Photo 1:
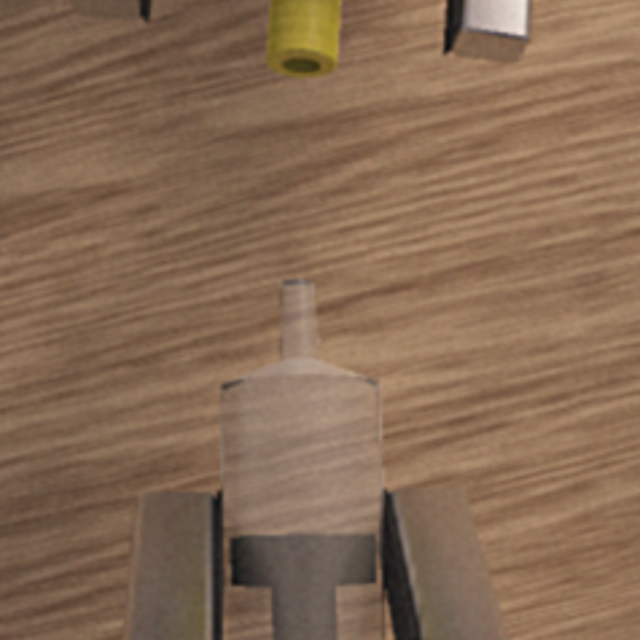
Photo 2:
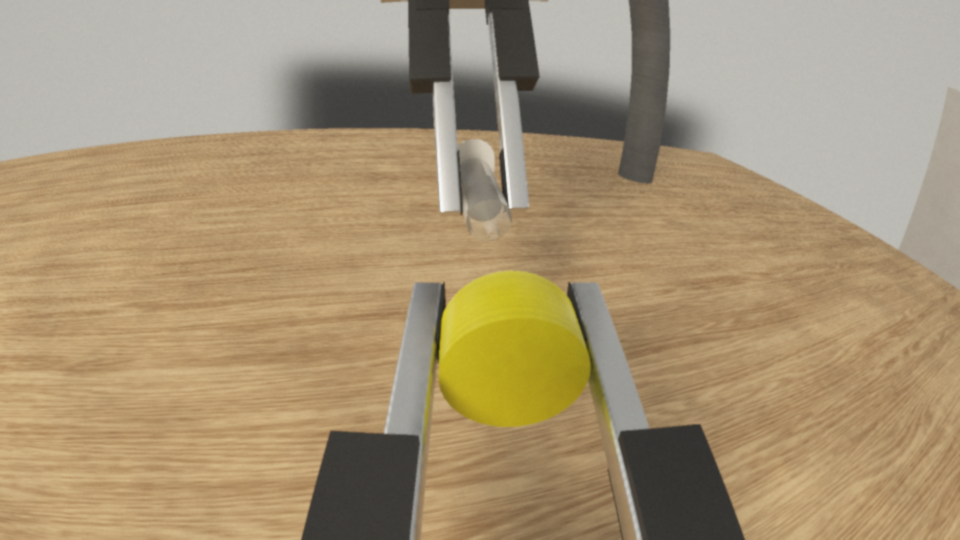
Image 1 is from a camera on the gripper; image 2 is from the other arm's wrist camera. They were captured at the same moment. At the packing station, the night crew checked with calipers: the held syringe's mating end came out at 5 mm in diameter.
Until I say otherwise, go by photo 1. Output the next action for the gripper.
Swing the held syringe's back end 5.1 degrees left, pivoting on its tip. Shift the held syringe 1.4 mm left and 3.6 mm away from the camera. Then push it straight in.
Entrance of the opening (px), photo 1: (301, 65)
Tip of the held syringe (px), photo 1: (297, 282)
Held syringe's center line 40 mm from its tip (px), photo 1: (304, 607)
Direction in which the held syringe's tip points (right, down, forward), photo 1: [-0.02, -1.00, 0.10]
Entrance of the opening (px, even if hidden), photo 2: (502, 284)
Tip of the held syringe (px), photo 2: (493, 235)
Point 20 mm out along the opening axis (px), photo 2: (498, 256)
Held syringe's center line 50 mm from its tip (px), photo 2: (478, 189)
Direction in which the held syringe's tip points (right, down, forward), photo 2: [0.12, 0.52, -0.85]
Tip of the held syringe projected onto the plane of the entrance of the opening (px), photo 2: (499, 276)
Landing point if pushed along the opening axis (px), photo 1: (312, 55)
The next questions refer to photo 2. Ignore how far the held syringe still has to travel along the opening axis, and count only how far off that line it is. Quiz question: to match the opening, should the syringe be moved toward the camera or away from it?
Away from it
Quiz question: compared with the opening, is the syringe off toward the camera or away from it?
Toward it
